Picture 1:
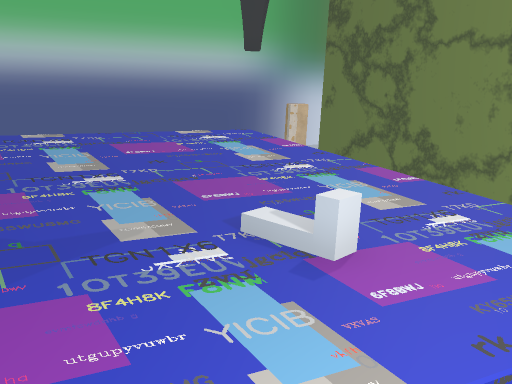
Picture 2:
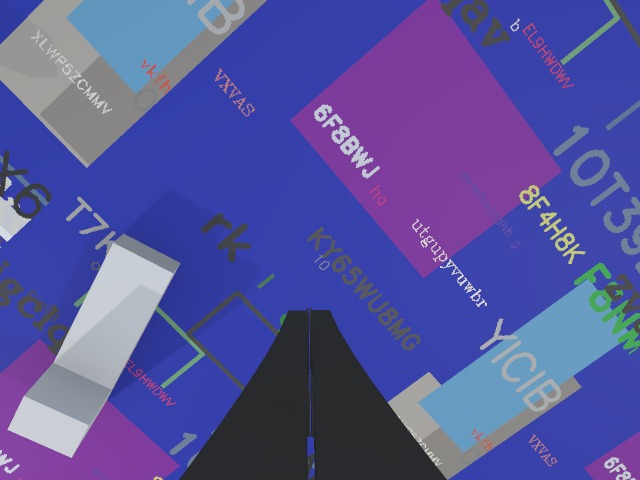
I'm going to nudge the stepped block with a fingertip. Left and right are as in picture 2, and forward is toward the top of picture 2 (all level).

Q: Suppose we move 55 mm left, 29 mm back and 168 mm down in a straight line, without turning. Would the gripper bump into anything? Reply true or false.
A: true
